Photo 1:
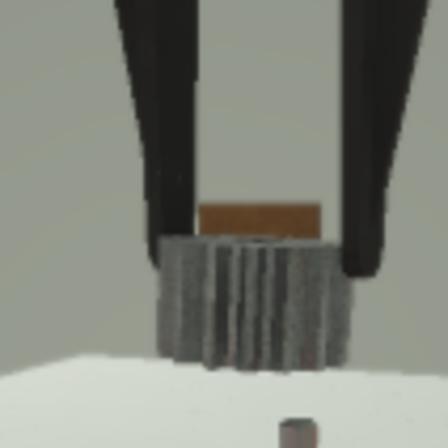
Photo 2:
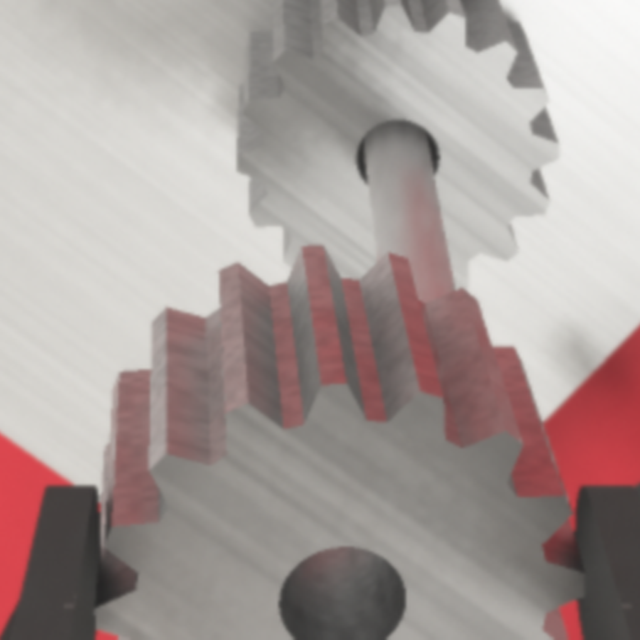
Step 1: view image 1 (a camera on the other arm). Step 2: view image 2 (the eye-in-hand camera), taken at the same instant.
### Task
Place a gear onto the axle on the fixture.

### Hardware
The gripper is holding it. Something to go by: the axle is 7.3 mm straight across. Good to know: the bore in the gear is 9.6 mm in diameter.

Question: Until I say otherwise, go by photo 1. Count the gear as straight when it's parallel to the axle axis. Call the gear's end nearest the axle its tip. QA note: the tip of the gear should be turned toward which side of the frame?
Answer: Right
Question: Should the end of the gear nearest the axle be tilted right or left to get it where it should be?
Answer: right
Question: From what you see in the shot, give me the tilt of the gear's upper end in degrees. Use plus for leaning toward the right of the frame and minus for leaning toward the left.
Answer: 2.5°
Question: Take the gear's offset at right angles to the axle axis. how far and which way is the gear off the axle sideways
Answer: 9.1 mm left
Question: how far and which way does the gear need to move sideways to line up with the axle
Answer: 9.1 mm right
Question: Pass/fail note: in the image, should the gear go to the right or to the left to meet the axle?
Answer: To the right
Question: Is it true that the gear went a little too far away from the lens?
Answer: Yes
